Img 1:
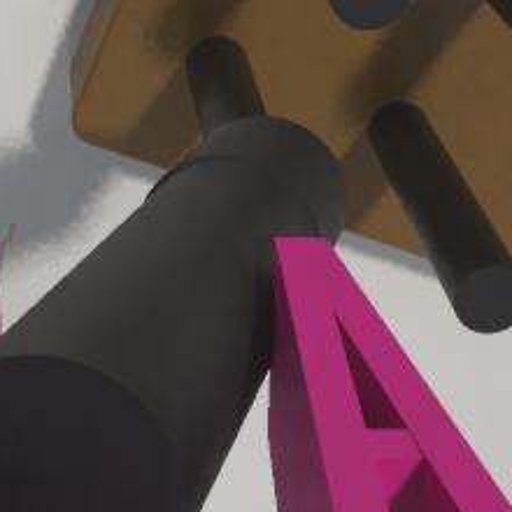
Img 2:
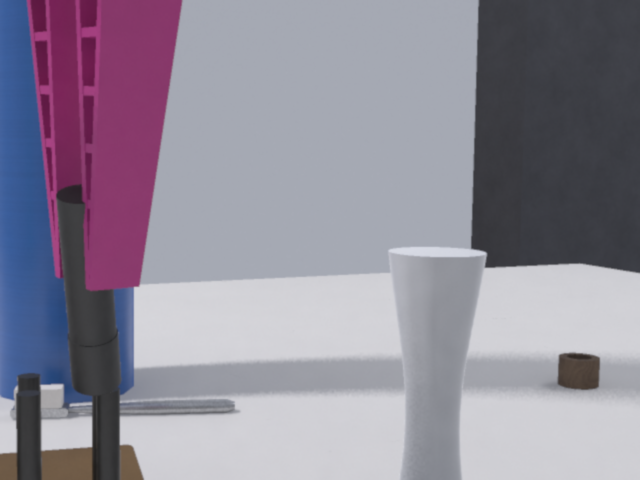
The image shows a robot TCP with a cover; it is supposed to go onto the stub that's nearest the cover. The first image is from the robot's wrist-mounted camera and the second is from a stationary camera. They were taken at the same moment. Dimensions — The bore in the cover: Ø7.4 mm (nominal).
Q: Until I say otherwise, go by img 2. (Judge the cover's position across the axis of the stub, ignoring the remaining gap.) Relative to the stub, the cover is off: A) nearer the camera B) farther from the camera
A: A
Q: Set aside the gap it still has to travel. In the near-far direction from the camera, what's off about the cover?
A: It's too near the camera.
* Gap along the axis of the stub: 2.5 mm
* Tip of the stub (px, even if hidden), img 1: [262, 222]
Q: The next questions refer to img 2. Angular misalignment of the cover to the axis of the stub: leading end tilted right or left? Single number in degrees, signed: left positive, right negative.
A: -3
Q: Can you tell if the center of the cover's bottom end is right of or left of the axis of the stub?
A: Left
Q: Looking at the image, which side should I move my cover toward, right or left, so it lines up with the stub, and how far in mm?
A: Right, 3.1 mm
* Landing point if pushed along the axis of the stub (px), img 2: [96, 391]
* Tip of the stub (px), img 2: [108, 389]
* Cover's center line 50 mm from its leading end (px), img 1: [101, 418]
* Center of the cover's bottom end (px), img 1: [264, 197]
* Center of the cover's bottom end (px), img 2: [96, 382]
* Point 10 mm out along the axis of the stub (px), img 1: [278, 279]
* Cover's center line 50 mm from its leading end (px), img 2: [84, 225]
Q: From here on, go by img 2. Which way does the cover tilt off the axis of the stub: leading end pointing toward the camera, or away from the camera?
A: Away
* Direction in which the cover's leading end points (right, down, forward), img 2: [-0.04, 0.90, 0.44]
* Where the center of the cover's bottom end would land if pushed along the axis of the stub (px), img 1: [260, 184]
